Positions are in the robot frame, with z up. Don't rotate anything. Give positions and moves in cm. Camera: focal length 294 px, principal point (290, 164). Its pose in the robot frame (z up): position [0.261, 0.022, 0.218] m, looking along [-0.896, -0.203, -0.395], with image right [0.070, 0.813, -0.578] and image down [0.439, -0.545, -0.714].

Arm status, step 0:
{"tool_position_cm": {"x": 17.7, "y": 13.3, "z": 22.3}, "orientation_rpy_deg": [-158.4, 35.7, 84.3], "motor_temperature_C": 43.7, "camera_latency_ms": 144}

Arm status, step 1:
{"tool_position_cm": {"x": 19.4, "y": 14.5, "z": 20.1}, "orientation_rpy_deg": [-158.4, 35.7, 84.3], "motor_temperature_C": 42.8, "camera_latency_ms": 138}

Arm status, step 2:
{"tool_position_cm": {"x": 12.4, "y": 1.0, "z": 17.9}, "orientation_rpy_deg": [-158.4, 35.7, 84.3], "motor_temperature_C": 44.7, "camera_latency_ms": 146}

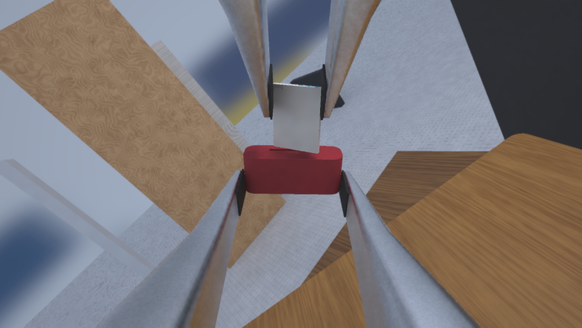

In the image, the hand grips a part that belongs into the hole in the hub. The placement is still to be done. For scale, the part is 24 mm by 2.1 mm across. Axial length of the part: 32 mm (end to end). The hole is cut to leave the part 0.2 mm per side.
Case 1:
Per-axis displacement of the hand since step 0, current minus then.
{"x": -5.3, "y": -12.3, "z": -4.4}

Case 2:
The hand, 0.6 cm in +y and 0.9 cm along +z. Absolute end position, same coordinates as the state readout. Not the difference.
{"x": 12.4, "y": 1.6, "z": 18.8}
